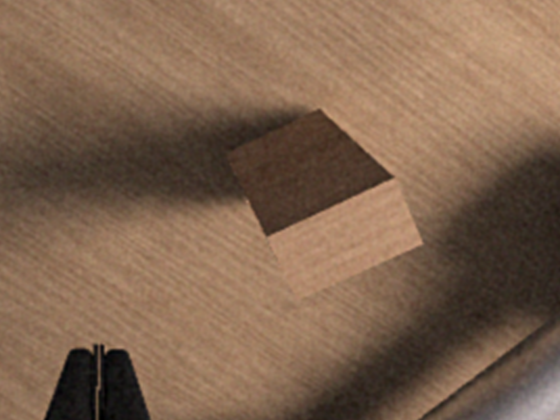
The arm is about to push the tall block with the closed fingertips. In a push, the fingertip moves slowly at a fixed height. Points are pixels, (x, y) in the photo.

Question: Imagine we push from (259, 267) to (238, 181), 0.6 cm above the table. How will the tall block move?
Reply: It slides, and turns clockwise by about 40° (seen from above).

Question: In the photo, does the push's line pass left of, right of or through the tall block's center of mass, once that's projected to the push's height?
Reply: Left of it

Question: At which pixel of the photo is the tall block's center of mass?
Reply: (309, 192)

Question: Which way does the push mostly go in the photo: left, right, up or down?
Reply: up
